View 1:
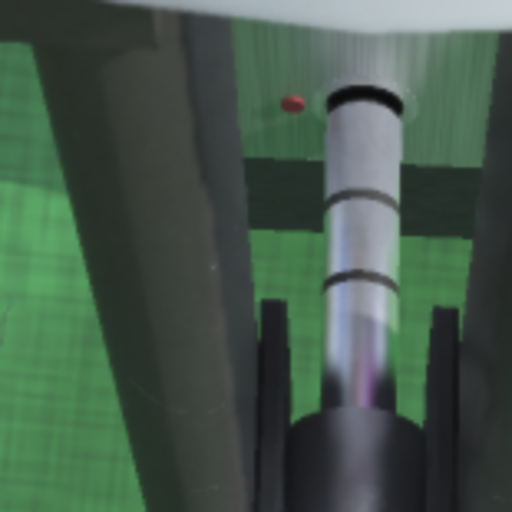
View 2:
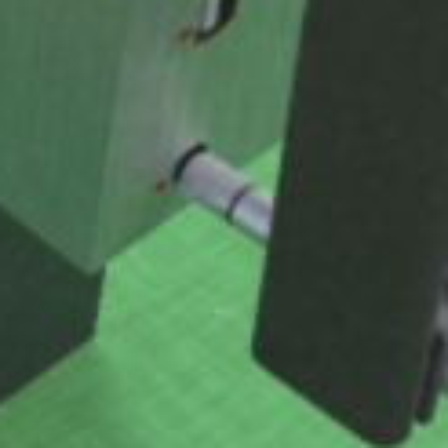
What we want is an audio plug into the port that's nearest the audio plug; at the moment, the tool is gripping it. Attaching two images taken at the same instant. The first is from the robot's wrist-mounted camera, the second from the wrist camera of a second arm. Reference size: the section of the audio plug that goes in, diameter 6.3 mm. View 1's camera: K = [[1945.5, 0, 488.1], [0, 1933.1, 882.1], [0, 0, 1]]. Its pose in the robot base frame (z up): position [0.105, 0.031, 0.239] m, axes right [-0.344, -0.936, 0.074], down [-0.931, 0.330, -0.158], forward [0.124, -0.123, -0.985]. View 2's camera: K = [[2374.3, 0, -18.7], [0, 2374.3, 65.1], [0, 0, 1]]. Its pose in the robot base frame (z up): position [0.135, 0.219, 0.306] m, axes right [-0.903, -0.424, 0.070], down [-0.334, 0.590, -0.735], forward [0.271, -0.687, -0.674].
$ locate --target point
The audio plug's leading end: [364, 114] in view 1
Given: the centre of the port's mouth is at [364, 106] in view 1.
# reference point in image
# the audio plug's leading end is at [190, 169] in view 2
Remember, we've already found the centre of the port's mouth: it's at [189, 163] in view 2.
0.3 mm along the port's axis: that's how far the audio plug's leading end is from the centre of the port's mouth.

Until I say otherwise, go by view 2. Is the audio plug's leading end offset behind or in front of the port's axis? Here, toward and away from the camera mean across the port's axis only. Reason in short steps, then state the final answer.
View 2: tip at [190, 169], port at [189, 163]
View 1: tip at [364, 114], port at [364, 106]
Let g be the gap along the axis, d the offset away from view 2's camera, and s the offset downward in view 2
s ≈ 0.6 mm
In view 2 it looks 0.5 mm out along the axis: 0.91 g + 0.41 d = 0.5
In view 1 it looks -0.1 mm across the axis (right is positive): 0.65 d - 0.76 s = -0.1
Solving: g = 0.3 mm, d = 0.5 mm
Answer: Behind

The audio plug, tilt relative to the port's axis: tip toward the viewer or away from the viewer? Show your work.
If it were straight, the audio plug would be seen about 66° from end-on
It's seen about 63° from end-on
Its rear end leans 66 - 63 = 3° toward the viewer, so its tip points away from the viewer
Answer: Away

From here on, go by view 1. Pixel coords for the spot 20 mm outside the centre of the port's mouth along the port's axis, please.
[360, 326]

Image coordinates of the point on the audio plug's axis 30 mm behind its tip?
[357, 438]

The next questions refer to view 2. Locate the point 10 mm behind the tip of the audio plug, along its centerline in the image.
[247, 207]

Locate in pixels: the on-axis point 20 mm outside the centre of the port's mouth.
[304, 247]

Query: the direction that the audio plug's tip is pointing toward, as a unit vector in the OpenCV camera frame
[-0.70, -0.48, 0.53]

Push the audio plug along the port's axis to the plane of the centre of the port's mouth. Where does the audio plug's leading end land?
[188, 168]

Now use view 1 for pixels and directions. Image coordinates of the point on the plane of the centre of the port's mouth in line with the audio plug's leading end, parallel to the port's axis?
[364, 111]

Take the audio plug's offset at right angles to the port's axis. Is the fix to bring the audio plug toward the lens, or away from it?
Toward the lens, 0.9 mm.

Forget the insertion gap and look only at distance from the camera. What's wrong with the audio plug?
Too far from the camera.
